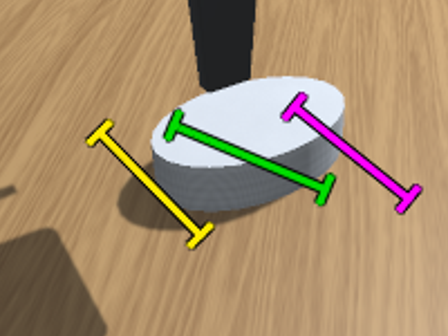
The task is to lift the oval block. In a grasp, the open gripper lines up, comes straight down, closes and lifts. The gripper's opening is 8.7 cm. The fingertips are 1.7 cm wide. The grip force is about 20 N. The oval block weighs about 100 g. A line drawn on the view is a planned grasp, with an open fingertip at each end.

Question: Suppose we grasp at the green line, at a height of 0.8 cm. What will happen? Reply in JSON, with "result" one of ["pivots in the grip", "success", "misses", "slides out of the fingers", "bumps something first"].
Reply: {"result": "success"}
